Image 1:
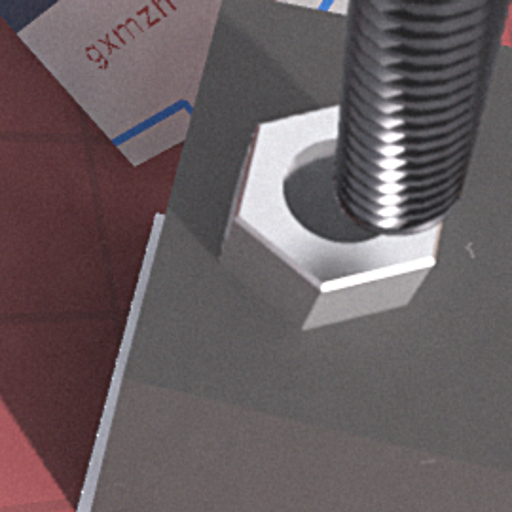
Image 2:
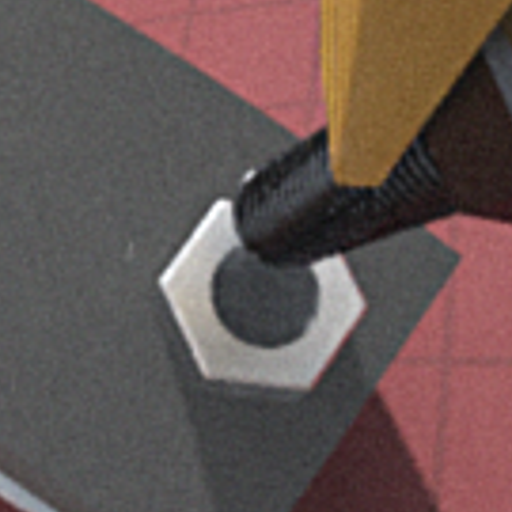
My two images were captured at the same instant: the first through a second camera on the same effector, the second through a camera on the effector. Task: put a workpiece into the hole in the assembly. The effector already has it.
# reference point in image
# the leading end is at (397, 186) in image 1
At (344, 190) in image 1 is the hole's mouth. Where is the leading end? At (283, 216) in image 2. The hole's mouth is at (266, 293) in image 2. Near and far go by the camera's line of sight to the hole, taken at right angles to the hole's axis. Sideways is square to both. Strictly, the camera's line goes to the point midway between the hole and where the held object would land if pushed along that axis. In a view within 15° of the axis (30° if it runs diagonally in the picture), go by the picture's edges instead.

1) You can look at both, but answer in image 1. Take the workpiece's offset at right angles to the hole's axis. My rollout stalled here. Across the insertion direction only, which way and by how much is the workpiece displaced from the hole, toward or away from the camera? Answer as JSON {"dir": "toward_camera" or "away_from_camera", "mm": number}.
{"dir": "toward_camera", "mm": 3.5}
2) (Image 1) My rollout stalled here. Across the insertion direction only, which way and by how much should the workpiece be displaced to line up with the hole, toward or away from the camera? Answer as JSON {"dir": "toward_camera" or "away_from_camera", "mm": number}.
{"dir": "away_from_camera", "mm": 3.5}
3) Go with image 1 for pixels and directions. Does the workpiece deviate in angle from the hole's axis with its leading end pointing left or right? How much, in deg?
11° right
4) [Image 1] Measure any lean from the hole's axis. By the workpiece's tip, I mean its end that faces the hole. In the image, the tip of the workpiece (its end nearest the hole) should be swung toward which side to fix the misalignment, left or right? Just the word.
left
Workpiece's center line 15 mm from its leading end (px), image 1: (417, 66)
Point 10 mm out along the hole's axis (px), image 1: (376, 123)
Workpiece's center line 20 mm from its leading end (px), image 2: (377, 171)
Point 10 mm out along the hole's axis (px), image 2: (286, 268)
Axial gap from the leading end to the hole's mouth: 0.0085 m
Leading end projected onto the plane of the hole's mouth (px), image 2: (266, 241)
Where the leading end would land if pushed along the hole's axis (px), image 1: (368, 238)
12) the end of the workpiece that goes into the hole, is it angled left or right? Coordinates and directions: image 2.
left
